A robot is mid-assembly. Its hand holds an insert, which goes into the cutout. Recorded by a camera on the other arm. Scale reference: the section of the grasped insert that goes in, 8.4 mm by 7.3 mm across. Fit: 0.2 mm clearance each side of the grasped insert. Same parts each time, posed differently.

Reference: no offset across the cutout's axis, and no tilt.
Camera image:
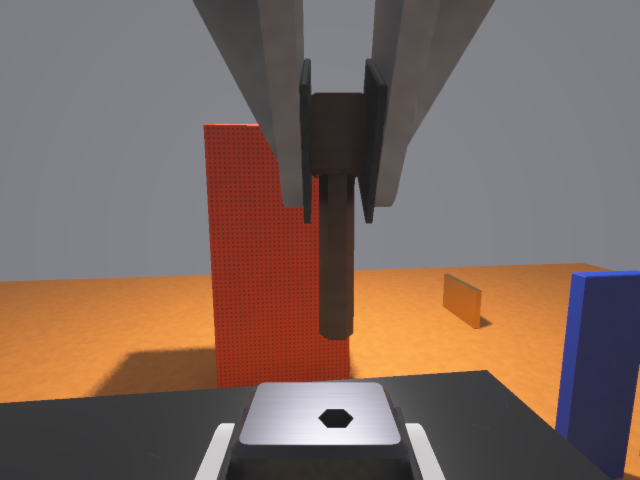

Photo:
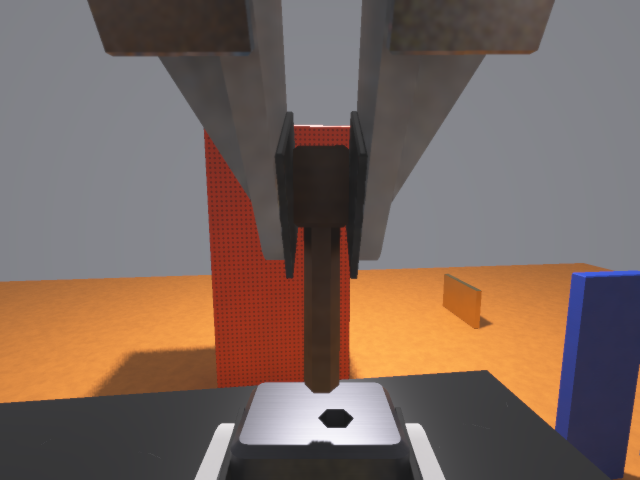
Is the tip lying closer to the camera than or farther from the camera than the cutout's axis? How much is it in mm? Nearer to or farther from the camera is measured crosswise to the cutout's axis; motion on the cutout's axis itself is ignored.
2 mm closer
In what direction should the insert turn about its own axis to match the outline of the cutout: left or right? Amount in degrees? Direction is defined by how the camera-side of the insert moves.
2.7 degrees right
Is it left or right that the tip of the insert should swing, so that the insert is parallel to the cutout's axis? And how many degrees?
0.0 degrees
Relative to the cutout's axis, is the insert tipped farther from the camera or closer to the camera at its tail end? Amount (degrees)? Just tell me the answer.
0.0 degrees
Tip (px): (321, 386)
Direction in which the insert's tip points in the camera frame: [0.00, 1.00, 0.08]

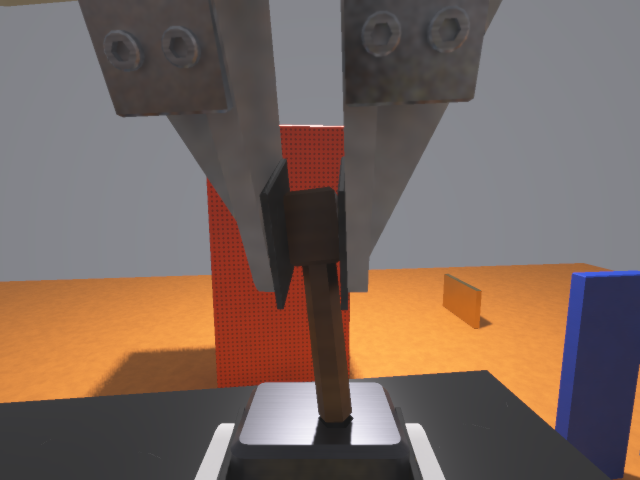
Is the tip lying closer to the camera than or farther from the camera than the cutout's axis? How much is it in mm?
0 mm
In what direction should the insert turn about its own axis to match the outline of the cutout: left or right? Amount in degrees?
5.8 degrees right
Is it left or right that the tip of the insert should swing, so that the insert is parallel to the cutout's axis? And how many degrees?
6.3 degrees left
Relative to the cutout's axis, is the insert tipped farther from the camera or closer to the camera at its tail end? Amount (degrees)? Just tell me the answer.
2.4 degrees farther
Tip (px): (335, 415)
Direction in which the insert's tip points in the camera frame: [0.11, 0.99, 0.03]

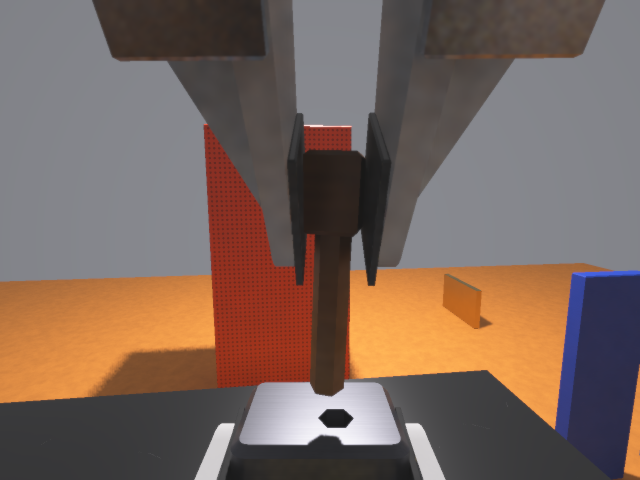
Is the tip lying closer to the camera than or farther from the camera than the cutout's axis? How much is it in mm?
1 mm closer
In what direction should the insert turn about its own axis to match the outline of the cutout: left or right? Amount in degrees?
12.2 degrees right
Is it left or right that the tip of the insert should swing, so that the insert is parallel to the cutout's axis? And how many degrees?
2.3 degrees right
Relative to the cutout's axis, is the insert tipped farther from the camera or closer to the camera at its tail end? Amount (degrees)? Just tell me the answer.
5.7 degrees closer
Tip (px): (326, 388)
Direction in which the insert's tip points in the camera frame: [-0.04, 0.98, 0.18]

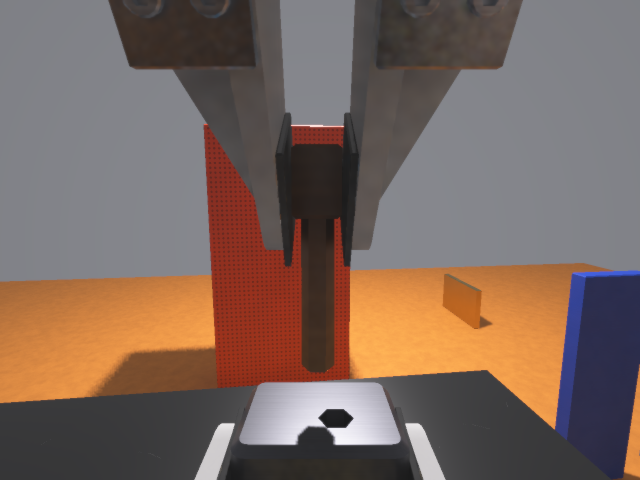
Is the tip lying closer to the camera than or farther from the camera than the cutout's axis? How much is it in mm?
5 mm farther
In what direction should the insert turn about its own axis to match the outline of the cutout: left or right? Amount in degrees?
2.5 degrees right
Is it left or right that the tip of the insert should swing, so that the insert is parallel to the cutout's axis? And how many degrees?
0.0 degrees
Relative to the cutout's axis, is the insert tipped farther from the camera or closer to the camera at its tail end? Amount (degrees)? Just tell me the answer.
0.0 degrees
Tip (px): (317, 367)
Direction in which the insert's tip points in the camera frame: [0.00, 1.00, 0.08]

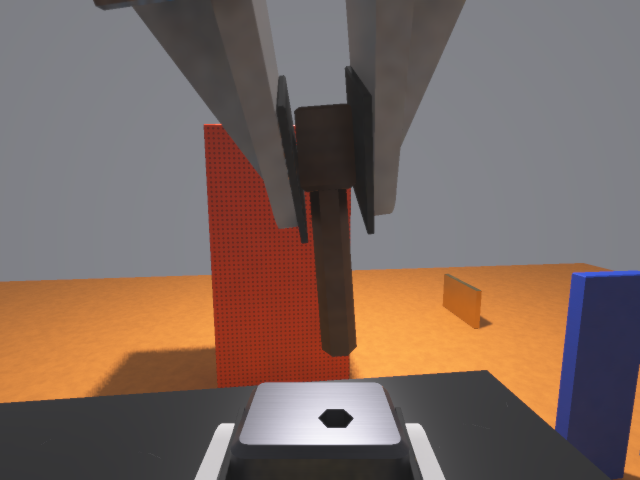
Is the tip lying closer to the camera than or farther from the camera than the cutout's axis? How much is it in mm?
1 mm closer
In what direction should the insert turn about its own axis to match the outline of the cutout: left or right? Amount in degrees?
0.0 degrees
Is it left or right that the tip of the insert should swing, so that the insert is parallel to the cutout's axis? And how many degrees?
4.2 degrees left
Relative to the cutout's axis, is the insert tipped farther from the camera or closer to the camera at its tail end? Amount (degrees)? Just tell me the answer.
2.7 degrees closer
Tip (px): (339, 350)
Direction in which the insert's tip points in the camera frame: [0.08, 0.99, 0.12]

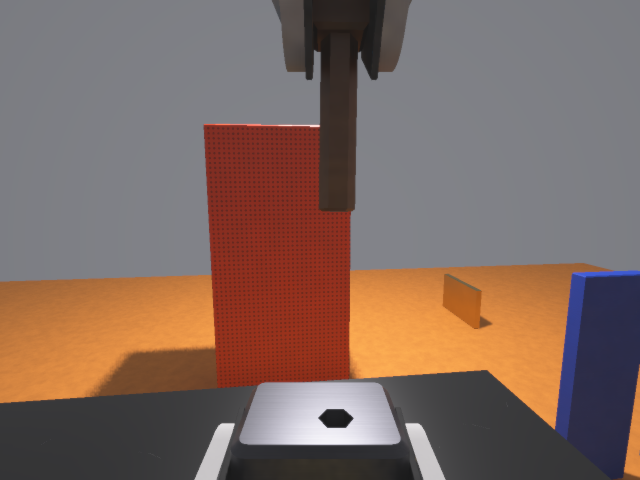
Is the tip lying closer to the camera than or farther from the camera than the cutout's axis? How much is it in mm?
2 mm closer
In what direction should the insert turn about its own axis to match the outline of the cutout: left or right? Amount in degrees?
0.0 degrees
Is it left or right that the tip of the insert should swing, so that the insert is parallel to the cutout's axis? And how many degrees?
0.6 degrees right
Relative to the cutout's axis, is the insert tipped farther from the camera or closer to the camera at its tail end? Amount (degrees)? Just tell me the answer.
1.5 degrees farther
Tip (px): (336, 211)
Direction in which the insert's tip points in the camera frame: [-0.01, 1.00, 0.05]

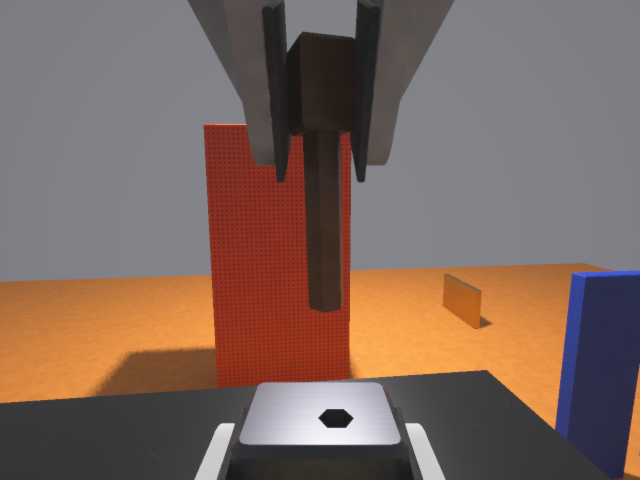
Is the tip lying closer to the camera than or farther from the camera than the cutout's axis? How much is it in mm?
4 mm closer
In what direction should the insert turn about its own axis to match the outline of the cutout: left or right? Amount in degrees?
19.0 degrees left
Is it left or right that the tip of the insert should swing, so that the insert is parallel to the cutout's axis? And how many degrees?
1.5 degrees left
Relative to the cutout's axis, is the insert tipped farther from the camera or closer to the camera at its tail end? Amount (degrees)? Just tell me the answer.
5.7 degrees closer
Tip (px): (326, 306)
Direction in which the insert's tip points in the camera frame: [0.03, 0.98, 0.17]
